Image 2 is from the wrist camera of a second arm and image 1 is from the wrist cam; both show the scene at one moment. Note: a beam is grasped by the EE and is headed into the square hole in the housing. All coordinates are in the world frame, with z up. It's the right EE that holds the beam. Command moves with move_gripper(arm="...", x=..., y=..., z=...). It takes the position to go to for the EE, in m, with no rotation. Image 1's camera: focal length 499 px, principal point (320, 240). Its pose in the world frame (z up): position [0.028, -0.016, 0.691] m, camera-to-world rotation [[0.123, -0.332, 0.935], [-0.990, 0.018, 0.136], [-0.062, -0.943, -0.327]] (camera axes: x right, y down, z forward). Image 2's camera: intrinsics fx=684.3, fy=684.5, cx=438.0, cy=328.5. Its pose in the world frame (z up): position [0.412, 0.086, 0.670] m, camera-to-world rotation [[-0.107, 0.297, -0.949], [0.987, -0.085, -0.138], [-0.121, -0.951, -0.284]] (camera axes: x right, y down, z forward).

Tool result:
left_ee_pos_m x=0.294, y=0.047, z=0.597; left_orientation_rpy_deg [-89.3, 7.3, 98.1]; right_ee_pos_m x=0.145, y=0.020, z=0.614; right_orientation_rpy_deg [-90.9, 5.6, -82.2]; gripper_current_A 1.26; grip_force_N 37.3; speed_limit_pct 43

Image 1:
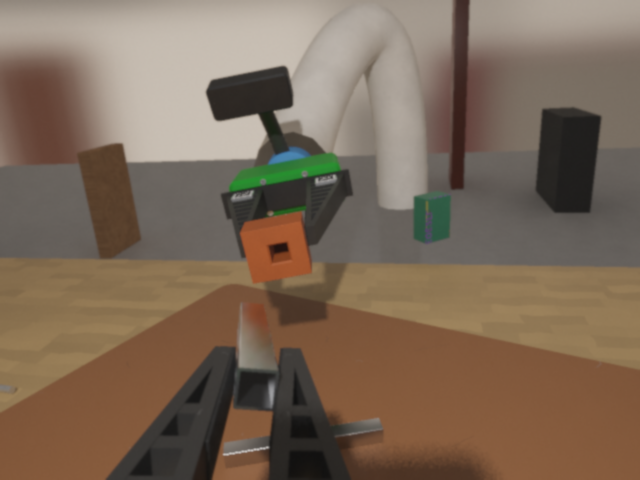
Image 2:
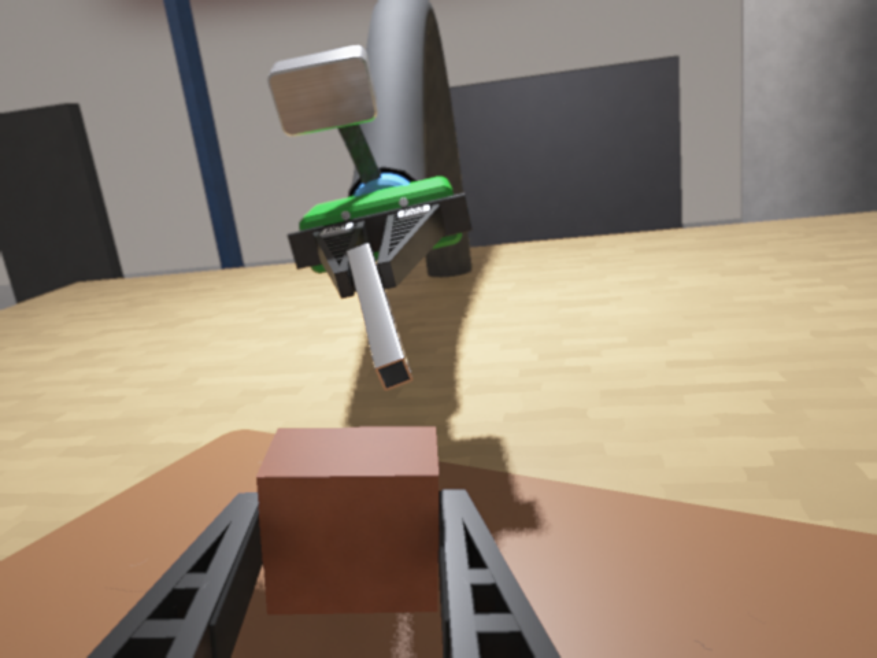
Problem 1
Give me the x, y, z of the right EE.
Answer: x=0.145, y=0.020, z=0.614
